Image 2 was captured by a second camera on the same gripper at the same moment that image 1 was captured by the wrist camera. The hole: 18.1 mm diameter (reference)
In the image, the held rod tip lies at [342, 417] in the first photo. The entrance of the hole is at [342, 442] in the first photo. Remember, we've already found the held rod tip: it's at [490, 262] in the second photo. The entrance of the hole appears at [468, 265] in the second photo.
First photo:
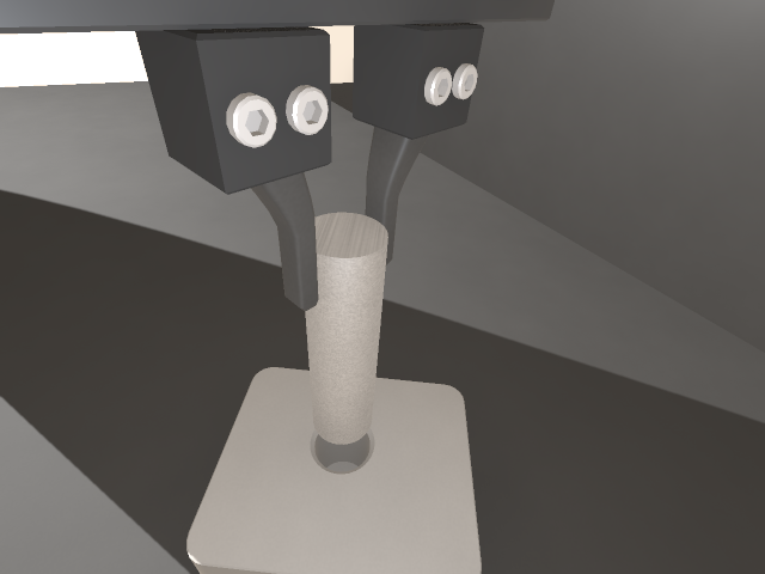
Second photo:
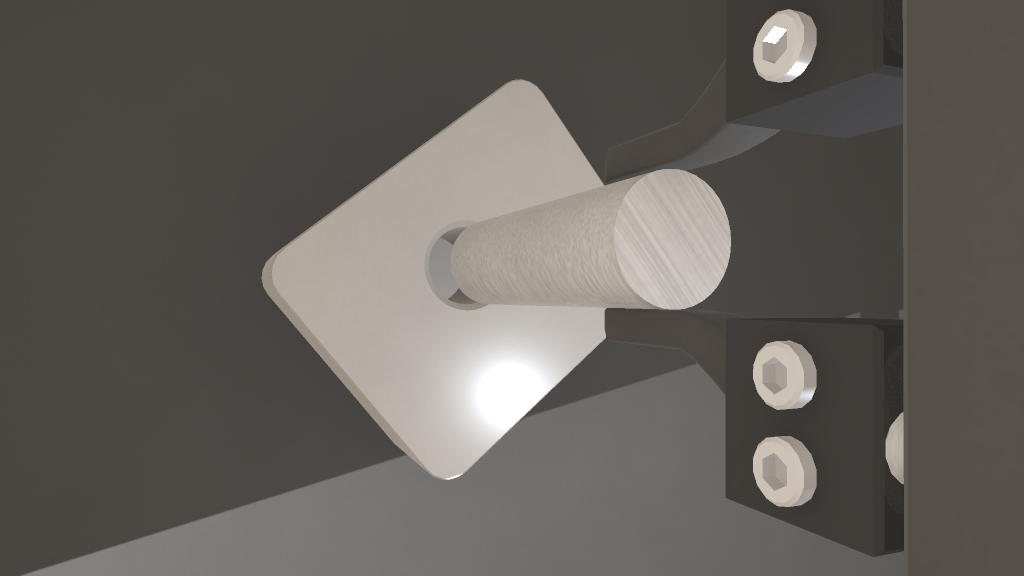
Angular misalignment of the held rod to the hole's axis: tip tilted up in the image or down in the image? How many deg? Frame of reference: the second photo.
0°
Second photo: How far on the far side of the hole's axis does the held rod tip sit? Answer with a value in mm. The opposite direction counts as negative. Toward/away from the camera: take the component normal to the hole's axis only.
0
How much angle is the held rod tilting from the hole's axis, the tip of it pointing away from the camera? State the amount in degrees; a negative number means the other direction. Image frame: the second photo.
0
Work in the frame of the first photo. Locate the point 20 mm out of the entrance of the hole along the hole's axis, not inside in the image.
[342, 405]
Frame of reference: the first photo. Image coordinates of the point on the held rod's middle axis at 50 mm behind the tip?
[343, 288]
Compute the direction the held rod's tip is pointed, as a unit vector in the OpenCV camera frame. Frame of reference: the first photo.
[-0.07, 0.78, 0.62]
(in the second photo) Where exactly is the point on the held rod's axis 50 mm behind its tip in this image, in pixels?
[614, 246]
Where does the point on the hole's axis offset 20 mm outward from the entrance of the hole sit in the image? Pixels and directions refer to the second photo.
[500, 261]
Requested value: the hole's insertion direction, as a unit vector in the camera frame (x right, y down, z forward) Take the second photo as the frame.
[-0.39, 0.01, 0.92]
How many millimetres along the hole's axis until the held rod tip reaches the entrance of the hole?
14 mm
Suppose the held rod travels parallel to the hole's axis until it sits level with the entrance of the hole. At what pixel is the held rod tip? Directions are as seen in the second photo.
[468, 265]
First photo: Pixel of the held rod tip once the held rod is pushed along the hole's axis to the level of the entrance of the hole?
[342, 442]
